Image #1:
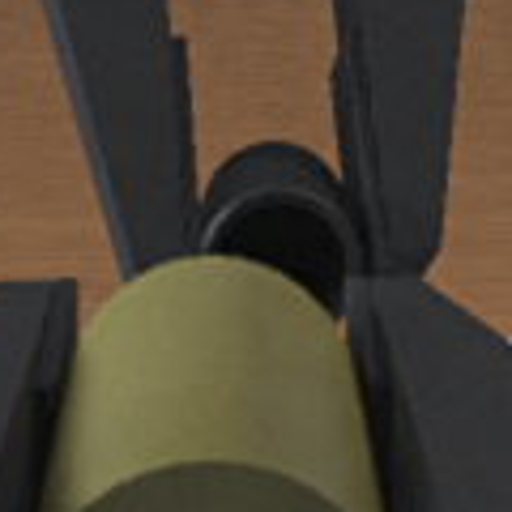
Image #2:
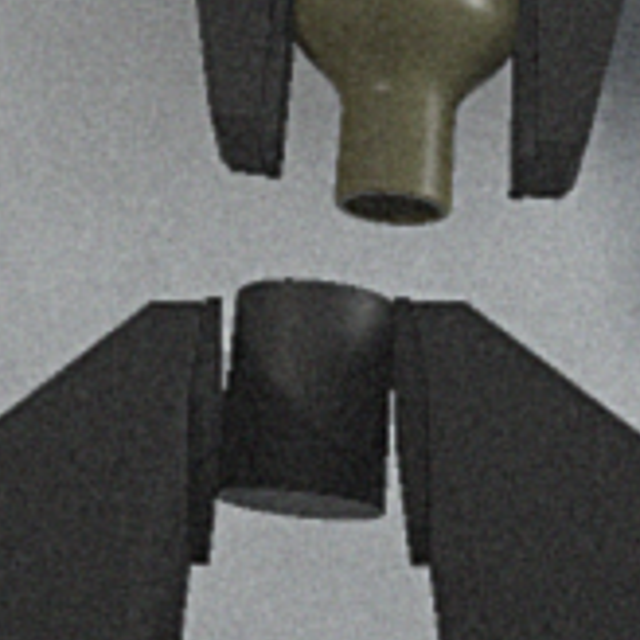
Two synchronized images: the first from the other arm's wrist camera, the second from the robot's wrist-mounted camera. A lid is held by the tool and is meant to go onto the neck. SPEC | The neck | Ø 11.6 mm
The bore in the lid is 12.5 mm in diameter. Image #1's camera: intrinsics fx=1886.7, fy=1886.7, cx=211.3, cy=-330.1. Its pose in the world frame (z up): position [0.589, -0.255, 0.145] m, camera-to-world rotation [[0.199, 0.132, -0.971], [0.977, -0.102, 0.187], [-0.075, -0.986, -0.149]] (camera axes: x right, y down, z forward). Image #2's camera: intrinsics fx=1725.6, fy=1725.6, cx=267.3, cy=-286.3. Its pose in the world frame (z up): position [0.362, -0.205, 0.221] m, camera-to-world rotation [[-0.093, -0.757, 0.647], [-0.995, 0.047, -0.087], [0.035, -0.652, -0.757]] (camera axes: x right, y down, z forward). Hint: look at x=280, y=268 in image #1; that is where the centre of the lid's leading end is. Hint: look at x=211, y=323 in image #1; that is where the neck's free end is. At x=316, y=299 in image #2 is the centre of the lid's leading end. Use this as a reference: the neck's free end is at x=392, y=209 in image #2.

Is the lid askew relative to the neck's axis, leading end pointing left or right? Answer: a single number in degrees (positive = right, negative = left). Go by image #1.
0.0
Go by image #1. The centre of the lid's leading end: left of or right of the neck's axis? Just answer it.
right
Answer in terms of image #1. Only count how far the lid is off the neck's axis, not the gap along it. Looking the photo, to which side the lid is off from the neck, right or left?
Right
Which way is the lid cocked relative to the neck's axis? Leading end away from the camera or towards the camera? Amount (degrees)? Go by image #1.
0.0°
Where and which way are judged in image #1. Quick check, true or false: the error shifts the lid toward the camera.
True
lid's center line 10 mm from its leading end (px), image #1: x=276, y=237
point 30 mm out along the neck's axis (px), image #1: x=211, y=225
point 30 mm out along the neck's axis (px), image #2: x=370, y=546
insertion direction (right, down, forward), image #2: [0.10, -0.84, 0.53]
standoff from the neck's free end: 9.7 mm
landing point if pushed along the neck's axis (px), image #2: x=325, y=197
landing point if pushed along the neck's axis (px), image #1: x=284, y=303
